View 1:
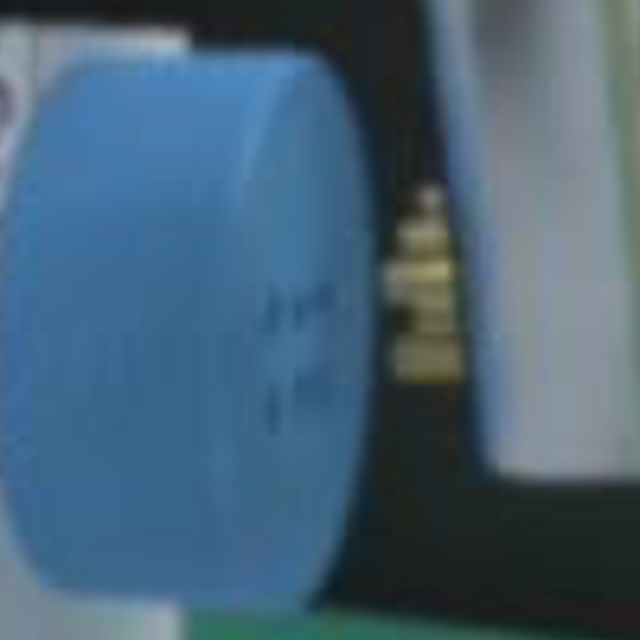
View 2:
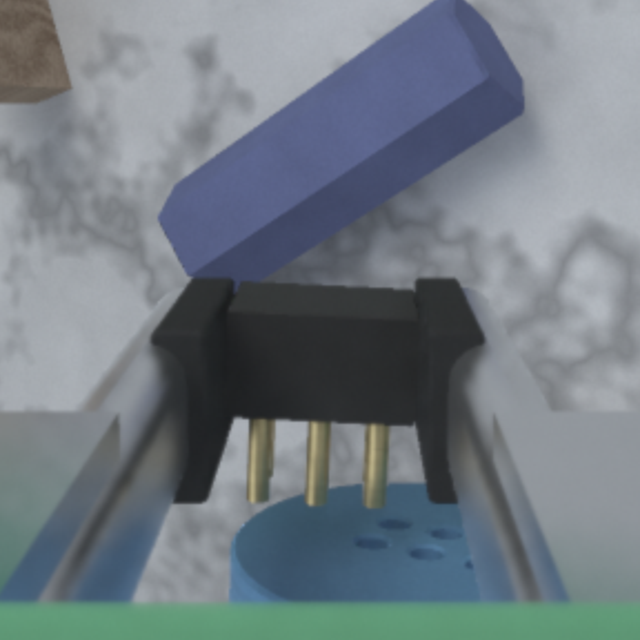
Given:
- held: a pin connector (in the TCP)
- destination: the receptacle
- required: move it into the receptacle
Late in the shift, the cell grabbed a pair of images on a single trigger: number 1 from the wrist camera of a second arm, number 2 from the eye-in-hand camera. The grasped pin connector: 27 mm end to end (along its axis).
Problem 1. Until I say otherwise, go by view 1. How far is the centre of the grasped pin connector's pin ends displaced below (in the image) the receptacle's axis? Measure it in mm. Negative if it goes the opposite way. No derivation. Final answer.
-7.8

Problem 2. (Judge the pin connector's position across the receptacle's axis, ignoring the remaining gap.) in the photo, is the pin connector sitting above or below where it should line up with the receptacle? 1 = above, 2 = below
1

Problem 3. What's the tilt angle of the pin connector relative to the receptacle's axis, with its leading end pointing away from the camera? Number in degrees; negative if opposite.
3

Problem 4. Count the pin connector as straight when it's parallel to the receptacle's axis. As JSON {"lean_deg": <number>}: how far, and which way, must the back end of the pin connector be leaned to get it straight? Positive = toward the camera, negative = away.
{"lean_deg": -3}

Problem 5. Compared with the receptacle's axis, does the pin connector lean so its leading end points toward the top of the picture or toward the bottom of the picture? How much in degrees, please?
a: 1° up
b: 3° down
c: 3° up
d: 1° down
b

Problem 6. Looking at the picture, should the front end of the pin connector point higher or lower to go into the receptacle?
higher

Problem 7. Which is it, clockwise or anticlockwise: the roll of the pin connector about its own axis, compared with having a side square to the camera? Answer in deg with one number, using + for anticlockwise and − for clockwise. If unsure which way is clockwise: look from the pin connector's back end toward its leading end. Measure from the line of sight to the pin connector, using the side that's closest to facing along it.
29

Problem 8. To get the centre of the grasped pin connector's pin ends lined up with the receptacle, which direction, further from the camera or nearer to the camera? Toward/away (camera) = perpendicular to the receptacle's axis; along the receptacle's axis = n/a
Nearer

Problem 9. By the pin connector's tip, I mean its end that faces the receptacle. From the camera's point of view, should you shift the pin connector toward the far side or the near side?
The near side

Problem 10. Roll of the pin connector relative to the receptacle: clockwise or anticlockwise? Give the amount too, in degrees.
Anticlockwise, 24°

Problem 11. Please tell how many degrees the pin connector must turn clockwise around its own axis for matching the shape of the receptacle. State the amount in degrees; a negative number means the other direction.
24

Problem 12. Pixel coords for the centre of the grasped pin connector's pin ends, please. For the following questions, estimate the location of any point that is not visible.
(413, 280)

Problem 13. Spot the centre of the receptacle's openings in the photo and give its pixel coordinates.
(301, 357)

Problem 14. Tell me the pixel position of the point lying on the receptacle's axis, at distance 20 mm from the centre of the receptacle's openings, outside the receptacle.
(515, 369)

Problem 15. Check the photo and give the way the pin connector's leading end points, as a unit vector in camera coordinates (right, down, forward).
[-0.93, -0.05, 0.38]

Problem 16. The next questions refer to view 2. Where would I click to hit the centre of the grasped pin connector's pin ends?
(317, 489)

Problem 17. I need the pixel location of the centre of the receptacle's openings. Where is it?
(436, 541)

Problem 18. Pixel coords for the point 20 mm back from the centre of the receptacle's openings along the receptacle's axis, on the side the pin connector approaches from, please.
(440, 401)

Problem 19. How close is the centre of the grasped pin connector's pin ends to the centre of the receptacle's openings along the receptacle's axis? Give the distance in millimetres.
6.9 mm

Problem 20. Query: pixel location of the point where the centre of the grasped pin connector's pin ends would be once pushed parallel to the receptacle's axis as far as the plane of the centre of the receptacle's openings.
(316, 536)

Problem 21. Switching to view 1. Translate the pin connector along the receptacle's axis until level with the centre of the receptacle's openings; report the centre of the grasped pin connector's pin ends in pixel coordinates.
(344, 277)

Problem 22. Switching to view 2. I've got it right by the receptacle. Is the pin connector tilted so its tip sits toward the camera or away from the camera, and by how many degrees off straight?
Tip away from the camera, 4°

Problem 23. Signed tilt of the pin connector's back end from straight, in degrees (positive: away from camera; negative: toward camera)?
-4°
